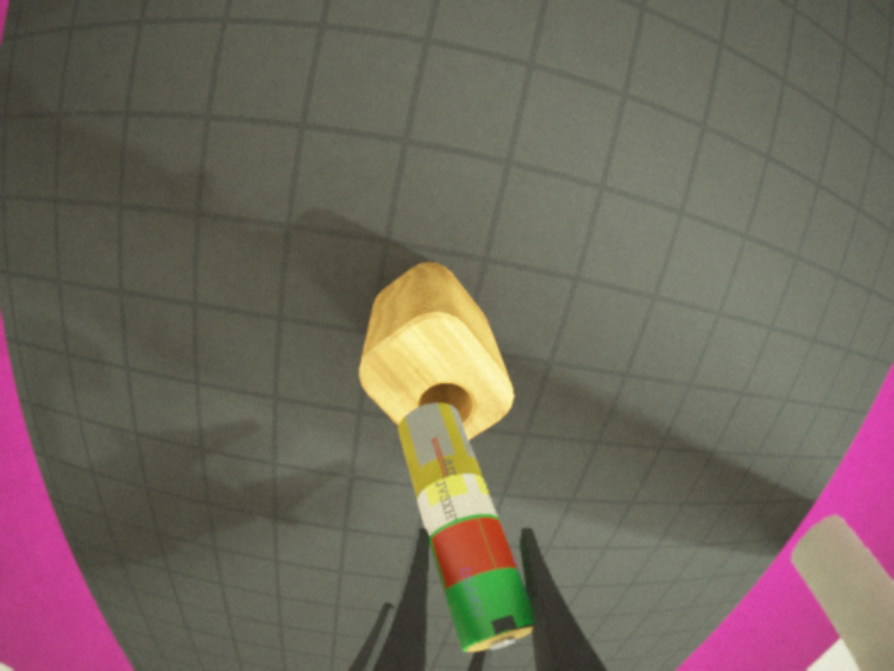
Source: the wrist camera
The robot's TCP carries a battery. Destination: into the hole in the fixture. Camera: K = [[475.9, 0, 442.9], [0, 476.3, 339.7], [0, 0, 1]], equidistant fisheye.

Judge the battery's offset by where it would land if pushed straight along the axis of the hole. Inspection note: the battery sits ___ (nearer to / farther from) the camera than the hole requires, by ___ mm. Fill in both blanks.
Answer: Nearer to, 9 mm
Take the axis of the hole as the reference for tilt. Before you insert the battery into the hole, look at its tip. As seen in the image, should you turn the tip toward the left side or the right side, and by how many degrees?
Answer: The right side, 11 degrees
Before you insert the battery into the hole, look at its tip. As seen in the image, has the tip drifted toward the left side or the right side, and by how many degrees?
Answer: The left side, 11 degrees
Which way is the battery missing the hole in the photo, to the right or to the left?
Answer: It's missing it to the left.
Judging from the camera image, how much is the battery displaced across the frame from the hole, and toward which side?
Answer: 6 mm toward the left
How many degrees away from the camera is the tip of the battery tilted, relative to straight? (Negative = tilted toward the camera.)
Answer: -20°
